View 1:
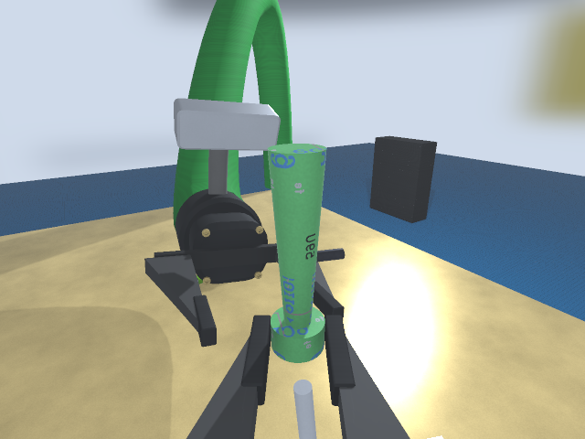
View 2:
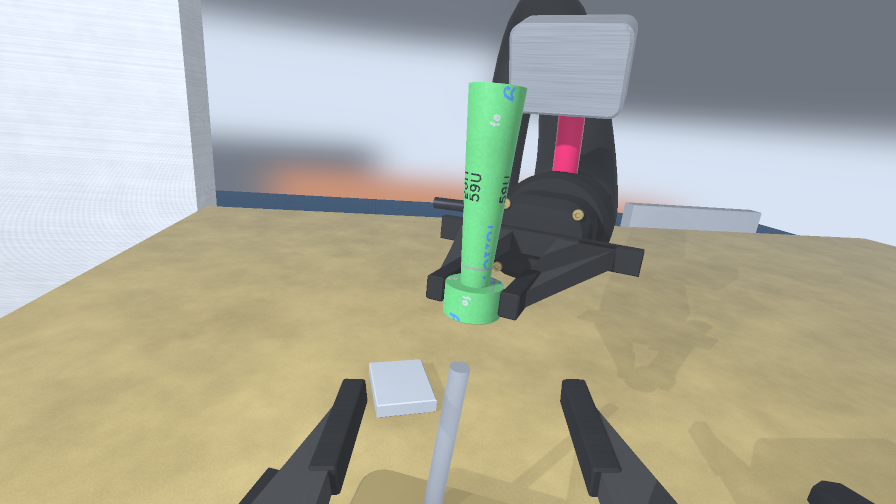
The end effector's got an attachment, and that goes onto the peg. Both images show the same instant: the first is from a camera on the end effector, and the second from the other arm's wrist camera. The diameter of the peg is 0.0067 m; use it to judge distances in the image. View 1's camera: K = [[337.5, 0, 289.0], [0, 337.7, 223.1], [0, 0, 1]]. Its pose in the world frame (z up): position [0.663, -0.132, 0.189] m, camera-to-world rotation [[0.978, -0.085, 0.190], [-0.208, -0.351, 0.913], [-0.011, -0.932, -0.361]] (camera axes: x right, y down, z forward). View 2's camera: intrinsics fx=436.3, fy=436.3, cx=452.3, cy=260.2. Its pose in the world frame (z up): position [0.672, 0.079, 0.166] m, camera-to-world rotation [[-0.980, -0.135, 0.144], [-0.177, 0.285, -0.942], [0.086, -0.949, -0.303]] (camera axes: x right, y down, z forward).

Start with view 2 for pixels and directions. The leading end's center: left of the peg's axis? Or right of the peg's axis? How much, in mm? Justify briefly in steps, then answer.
Leading end at (471, 312), peg at (460, 367)
Gap along the axis ≈ 19.6 mm
Pushed straight on, it lands at (460, 367)
Its miss has a component of 0.5 px right
Scale that way ≈ 3.13 px/mm
Offset = 0.5 / 3.13 = 0.2 mm
Final answer: 0.2 mm right

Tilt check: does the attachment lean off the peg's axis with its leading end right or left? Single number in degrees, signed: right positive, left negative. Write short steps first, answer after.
Leading end at (471, 312)
50 mm back along its center line: (491, 144)
If it were straight, that would be at (504, 146)
The difference has a component of 13.7 px left
At about 3.68 px/mm, that's 13.7 / 3.68 = 3.7 mm
Its back end leans asin(3.7 / 50) = 4° that way, so its leading end points right
Final answer: 4

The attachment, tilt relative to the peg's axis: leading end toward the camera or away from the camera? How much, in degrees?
1° toward

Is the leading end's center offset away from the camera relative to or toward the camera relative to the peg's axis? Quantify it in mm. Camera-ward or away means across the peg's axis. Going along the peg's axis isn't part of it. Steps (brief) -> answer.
View 2: leading end at (471, 312), peg at (460, 367)
View 1: leading end at (297, 343), peg at (302, 387)
Let g be the gap along the axis, d the offset away from view 2's camera, and s the offset to the right in view 2
s ≈ 0.2 mm
In view 2 it looks 16.6 mm out along the axis: 0.85 g + 0.52 d = 16.6
In view 1 it looks 13.2 mm out along the axis: 0.67 g - 0.72 d - 0.16 s = 13.2
Solving: g = 19.6 mm, d = -0.1 mm
Final answer: 0.1 mm toward
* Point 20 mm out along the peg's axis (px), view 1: (298, 342)
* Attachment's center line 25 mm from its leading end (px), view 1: (297, 279)
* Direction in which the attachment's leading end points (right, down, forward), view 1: [0.01, 0.92, 0.38]
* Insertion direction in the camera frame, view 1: [0.09, 0.92, 0.38]
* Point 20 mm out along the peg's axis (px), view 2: (471, 311)
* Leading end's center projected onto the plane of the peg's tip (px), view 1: (302, 386)

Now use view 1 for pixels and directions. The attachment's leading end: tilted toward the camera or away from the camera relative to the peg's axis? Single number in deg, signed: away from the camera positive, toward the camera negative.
0
